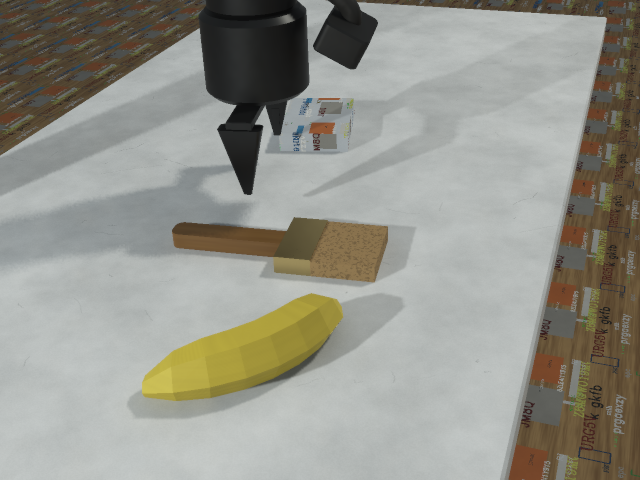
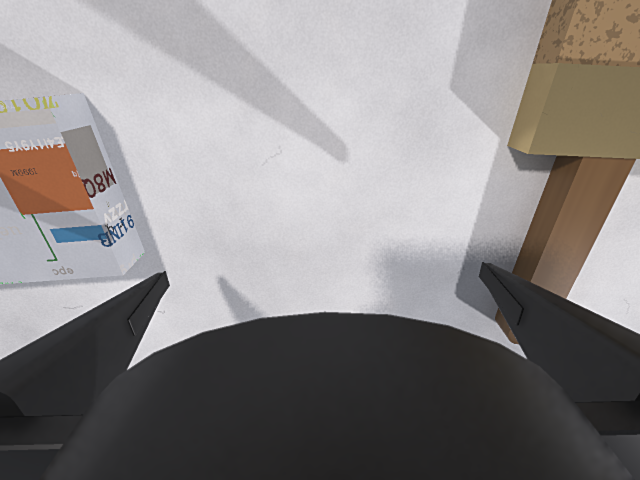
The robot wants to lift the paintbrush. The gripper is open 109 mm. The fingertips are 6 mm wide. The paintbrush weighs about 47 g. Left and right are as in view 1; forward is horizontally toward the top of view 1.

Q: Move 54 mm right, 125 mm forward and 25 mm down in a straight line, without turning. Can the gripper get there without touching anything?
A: No.
